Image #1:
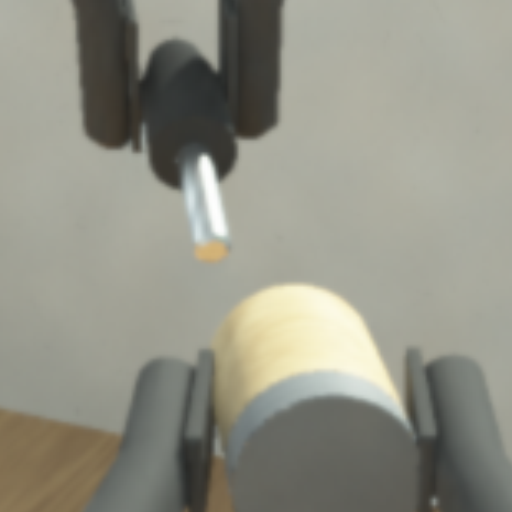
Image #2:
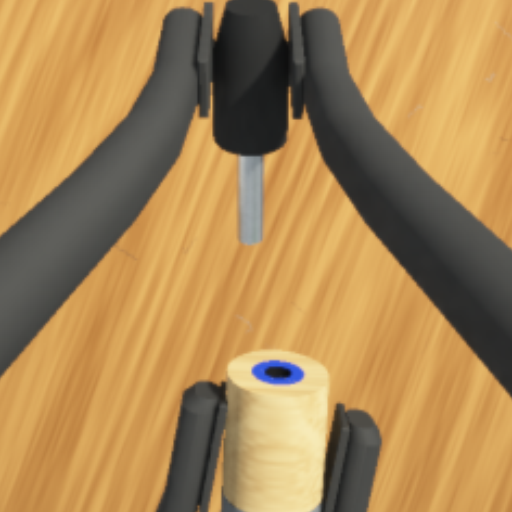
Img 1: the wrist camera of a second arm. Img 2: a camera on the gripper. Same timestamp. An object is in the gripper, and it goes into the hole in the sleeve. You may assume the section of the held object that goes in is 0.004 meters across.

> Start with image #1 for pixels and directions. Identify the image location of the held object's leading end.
(213, 251)
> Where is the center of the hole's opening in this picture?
(290, 364)
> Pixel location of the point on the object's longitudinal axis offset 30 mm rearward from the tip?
(181, 98)
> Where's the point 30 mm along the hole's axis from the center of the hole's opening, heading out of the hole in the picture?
(256, 257)
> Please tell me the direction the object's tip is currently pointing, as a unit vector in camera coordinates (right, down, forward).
[0.15, 0.69, -0.71]
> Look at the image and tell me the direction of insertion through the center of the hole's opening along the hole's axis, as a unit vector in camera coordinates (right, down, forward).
[0.10, 0.41, -0.91]
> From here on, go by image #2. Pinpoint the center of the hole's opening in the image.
(278, 372)
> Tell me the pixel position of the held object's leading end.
(249, 239)
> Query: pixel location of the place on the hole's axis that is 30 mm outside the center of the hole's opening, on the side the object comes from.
(287, 184)
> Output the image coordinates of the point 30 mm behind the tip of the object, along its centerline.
(250, 60)
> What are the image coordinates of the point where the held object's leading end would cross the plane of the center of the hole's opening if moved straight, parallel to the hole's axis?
(243, 382)
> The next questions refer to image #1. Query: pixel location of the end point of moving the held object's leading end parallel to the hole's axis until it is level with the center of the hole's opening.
(232, 330)
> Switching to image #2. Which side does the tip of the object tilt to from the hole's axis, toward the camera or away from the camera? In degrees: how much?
Away, 19°
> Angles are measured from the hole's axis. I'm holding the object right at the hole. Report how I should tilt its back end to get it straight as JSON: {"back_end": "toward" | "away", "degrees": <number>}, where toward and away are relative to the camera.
{"back_end": "away", "degrees": 19}
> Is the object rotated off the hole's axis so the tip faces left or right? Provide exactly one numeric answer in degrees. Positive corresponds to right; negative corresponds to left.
+2
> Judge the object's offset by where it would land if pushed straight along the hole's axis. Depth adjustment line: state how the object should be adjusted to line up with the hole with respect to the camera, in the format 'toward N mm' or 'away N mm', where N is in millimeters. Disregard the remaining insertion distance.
away 4.0 mm
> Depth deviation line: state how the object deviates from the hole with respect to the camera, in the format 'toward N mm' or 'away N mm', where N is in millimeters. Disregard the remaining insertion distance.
toward 4.0 mm
